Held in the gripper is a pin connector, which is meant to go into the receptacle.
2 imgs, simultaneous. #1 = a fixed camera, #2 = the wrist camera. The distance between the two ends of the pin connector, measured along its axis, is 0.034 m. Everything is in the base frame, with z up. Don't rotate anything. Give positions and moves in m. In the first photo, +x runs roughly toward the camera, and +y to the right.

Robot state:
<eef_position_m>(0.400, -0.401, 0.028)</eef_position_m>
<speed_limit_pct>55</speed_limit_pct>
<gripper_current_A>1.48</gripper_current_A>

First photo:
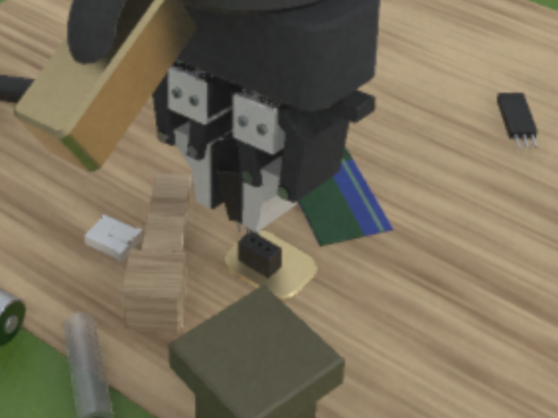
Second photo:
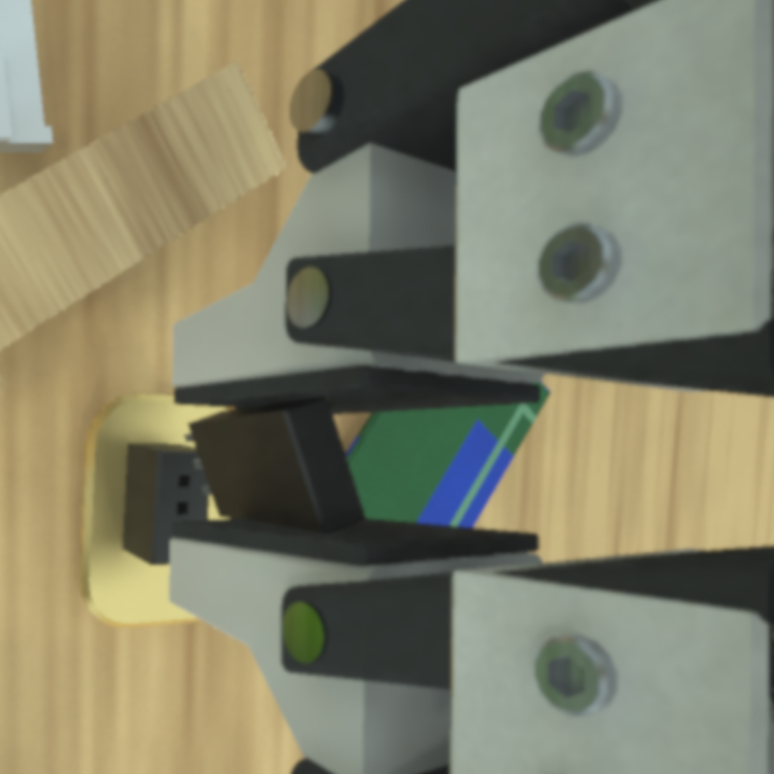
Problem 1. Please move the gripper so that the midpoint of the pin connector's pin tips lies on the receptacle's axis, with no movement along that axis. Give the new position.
(0.404, -0.397, 0.028)

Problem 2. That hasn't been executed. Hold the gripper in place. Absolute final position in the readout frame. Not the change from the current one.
(0.400, -0.401, 0.028)

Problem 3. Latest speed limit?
55%
